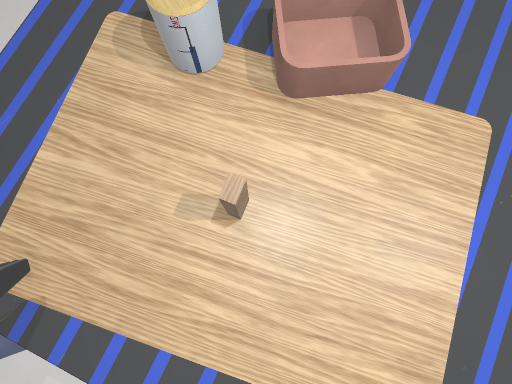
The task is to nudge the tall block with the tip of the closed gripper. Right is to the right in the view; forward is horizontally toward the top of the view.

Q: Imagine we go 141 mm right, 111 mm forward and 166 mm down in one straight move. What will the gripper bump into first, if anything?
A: The tall block
